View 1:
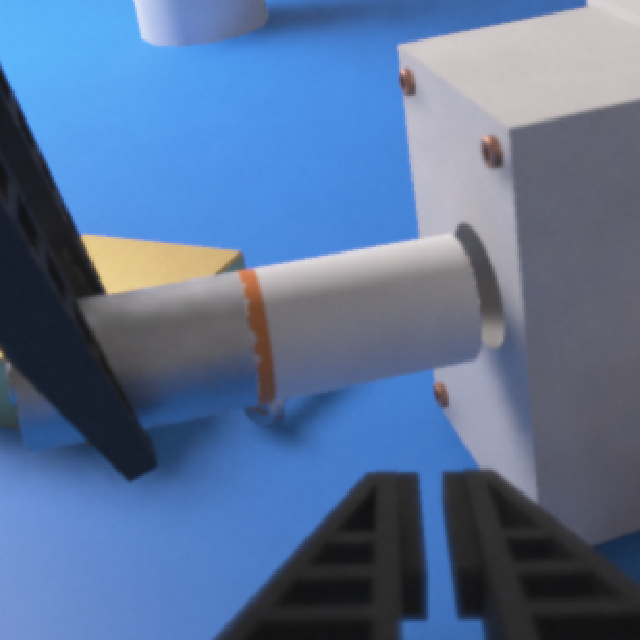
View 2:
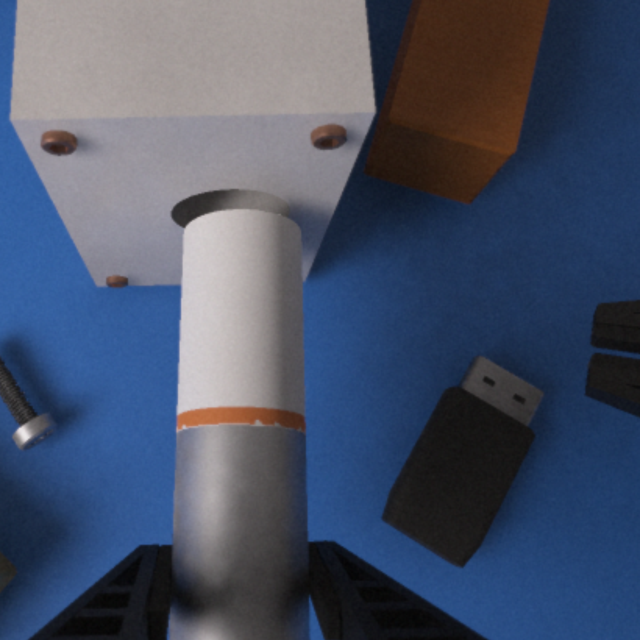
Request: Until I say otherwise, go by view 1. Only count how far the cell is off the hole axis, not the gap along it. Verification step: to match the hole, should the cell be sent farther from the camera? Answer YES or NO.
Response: YES
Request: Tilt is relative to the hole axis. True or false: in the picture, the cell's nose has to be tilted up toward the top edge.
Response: True
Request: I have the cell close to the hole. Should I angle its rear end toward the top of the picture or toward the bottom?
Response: Bottom
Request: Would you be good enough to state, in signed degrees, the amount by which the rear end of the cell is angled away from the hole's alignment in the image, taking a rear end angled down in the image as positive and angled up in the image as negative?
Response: -4°
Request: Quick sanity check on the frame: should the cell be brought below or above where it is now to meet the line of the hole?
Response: Above
